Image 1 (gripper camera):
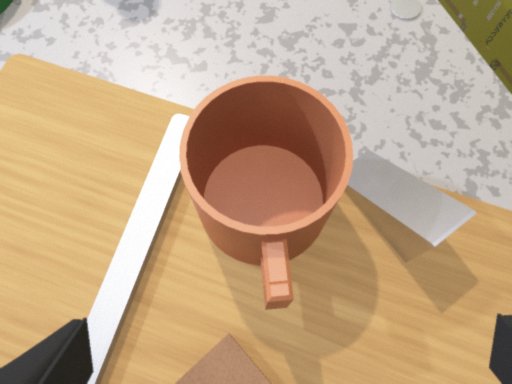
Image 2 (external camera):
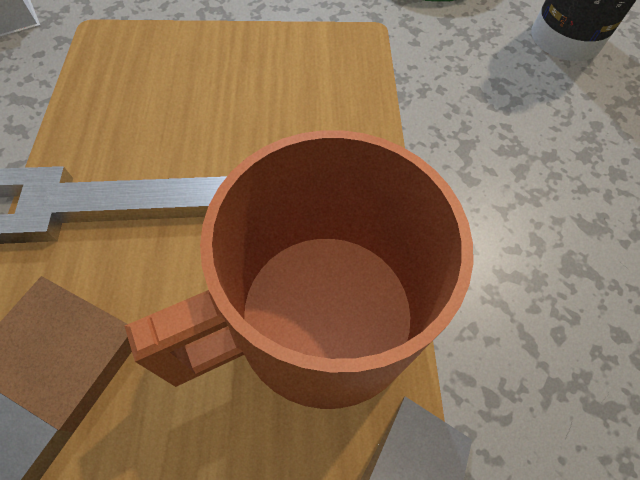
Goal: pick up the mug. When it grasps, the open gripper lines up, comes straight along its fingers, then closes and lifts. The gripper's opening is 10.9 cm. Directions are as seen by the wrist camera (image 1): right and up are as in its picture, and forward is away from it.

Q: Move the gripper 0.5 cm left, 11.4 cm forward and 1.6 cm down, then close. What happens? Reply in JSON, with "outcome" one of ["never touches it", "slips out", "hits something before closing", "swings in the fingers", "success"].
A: {"outcome": "success"}

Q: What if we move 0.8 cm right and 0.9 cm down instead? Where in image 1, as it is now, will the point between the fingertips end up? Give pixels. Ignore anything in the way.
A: (320, 374)

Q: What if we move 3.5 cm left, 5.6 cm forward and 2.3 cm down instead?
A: (193, 350)

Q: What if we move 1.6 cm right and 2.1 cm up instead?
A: (350, 263)

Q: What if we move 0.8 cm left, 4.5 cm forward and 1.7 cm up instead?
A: (260, 254)

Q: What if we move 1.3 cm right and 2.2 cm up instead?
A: (340, 263)

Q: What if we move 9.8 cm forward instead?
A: (275, 274)

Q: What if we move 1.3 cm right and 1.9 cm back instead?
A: (355, 371)

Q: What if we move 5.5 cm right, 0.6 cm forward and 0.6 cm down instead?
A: (484, 355)
